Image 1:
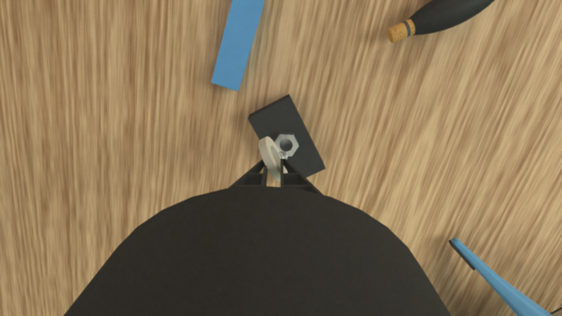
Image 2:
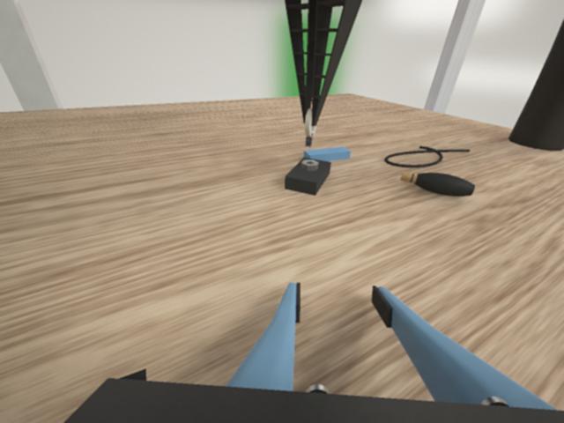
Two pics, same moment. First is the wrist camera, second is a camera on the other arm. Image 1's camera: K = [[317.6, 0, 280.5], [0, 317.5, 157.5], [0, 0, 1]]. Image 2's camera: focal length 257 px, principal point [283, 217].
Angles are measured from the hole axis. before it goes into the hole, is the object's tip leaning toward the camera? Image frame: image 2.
yes
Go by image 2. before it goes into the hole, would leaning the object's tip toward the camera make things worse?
yes
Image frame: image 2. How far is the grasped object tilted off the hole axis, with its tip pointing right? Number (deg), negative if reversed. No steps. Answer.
-1.9
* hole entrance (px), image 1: [285, 145]
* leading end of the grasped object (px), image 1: [282, 156]
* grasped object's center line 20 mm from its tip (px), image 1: [274, 158]
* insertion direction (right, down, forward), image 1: [0.00, -0.35, 0.94]
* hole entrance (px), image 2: [310, 162]
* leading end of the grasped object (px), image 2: [308, 147]
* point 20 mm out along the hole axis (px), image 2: [312, 144]
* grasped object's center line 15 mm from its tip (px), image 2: [309, 132]
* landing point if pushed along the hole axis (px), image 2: [306, 162]
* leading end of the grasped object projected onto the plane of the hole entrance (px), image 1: [282, 148]
